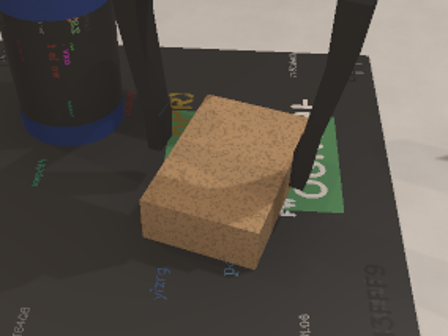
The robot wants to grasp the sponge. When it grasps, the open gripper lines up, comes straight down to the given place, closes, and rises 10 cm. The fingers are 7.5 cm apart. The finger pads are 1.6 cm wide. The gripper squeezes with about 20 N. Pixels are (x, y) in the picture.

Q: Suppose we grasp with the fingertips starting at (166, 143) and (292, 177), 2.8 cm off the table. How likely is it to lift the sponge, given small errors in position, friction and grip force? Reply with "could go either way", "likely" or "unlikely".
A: could go either way
